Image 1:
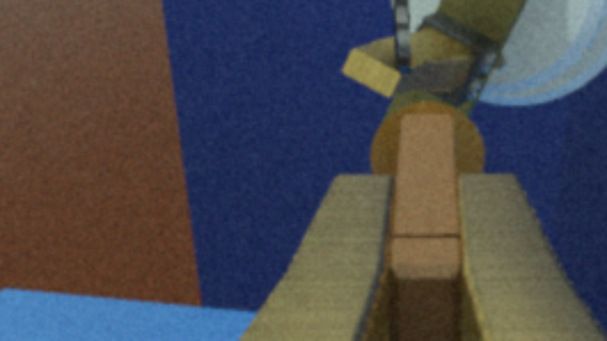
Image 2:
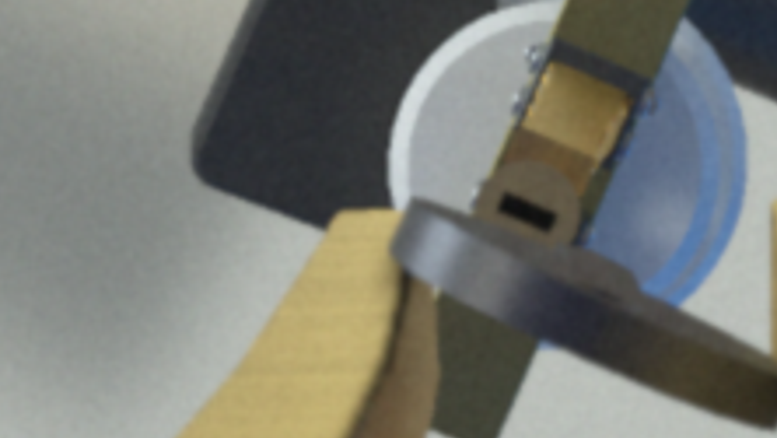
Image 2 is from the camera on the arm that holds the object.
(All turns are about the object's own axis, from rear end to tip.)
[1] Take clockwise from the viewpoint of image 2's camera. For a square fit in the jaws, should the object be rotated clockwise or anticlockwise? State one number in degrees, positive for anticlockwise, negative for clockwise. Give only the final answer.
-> 27

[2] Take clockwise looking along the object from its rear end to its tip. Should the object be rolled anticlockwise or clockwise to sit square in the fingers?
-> anticlockwise

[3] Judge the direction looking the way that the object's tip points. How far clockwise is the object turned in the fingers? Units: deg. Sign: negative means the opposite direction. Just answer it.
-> 27
